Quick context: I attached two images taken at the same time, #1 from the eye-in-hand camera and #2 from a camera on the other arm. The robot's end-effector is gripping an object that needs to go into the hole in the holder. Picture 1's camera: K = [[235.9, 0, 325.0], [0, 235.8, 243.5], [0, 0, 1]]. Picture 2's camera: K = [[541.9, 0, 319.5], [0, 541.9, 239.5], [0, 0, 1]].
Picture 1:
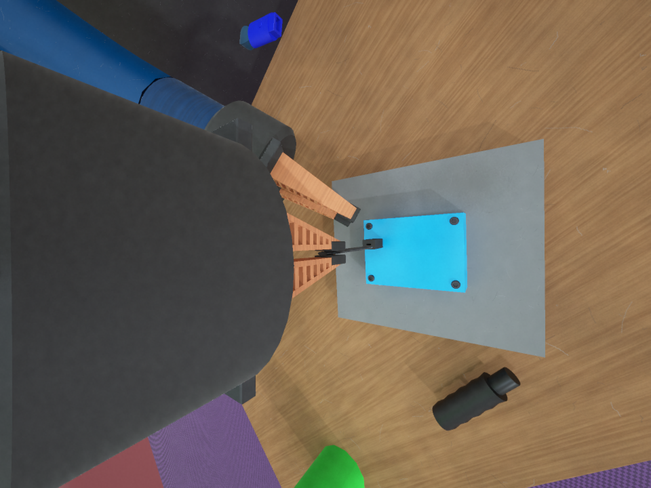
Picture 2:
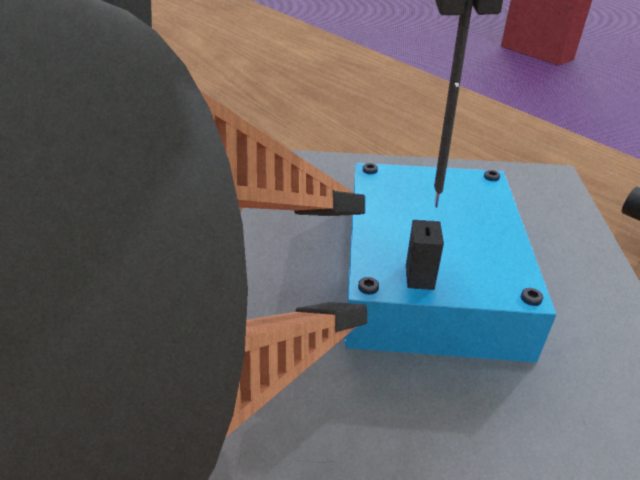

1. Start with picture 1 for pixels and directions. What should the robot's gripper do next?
Turn the object 2° counterclockwise, as seen from its back end. Move the object 2.3 mm up in the image and 3.9 mm away from the camera. Then push it straight in.
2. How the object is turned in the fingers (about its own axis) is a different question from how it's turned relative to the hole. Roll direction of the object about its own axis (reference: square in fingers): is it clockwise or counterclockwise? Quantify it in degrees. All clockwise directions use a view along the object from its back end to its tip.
Can't tell exactly from this view: probably between 12° clockwise and 15° counterclockwise. I'd look again from closer, or from another side.
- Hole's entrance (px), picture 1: (368, 244)
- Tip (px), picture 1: (370, 247)
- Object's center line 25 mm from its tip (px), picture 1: (355, 249)
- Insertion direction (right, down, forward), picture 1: [0.57, -0.07, 0.82]
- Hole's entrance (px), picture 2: (427, 231)
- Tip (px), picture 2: (436, 204)
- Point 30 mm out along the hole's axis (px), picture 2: (445, 130)
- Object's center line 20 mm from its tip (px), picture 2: (446, 136)
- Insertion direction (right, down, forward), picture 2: [-0.02, 0.79, 0.61]
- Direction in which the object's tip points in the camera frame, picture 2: [0.00, 0.80, 0.61]
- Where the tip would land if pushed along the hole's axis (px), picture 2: (432, 223)
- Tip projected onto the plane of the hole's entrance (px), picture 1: (373, 246)
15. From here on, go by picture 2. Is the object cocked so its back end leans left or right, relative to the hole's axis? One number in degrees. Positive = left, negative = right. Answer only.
+1
